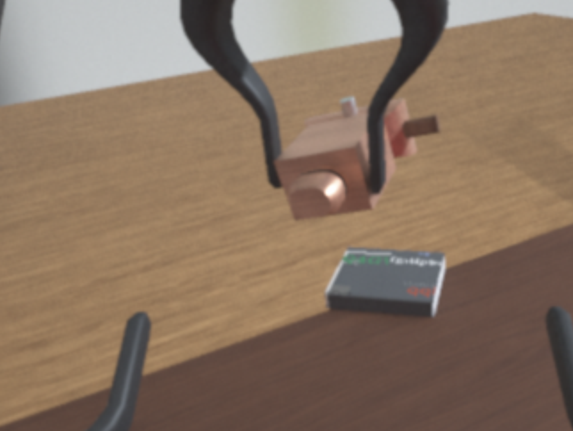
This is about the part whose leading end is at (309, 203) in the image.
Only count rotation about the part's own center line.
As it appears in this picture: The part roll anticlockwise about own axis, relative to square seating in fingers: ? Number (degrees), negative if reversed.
+13
